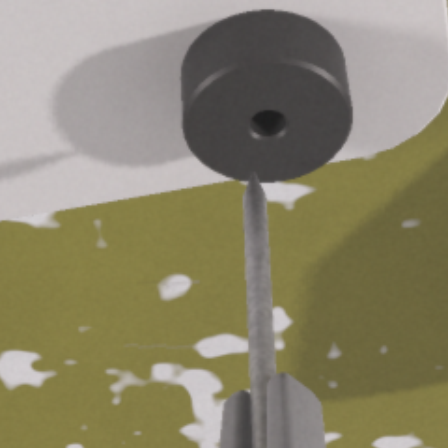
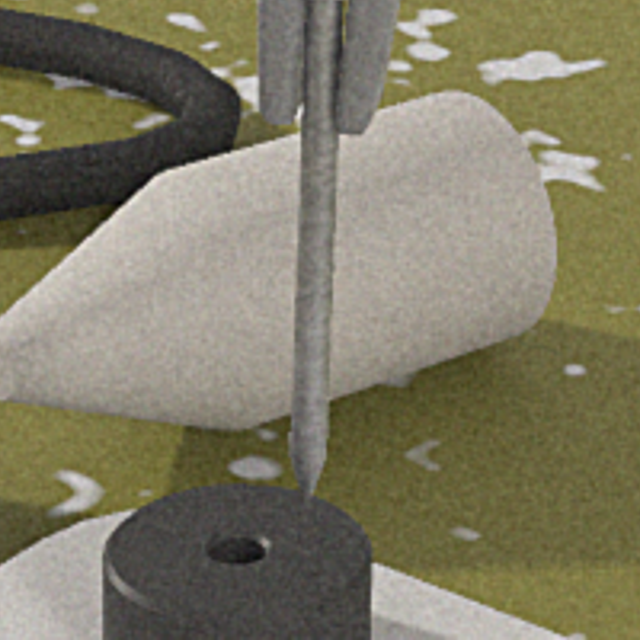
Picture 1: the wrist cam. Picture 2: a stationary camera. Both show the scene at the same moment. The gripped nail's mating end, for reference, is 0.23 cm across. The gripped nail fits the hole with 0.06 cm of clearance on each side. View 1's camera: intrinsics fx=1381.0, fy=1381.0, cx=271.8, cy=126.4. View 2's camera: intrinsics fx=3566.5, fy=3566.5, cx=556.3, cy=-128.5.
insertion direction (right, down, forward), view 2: [-0.04, 0.94, 0.34]
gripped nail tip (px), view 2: [306, 503]
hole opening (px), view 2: [238, 547]
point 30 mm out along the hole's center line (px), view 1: [290, 371]

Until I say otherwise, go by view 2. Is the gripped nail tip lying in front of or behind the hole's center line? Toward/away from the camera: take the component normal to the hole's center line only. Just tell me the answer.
behind

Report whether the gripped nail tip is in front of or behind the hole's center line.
behind
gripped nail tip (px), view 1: [253, 172]
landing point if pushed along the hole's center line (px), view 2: [305, 534]
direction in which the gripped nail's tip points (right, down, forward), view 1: [-0.04, -0.69, 0.73]
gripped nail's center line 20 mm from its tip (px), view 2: [316, 216]
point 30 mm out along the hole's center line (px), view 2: [240, 108]
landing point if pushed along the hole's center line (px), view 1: [252, 157]
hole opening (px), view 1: [268, 125]

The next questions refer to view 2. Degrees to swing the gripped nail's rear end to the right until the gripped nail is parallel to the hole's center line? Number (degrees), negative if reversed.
-1

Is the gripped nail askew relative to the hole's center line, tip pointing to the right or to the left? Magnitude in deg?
1° left
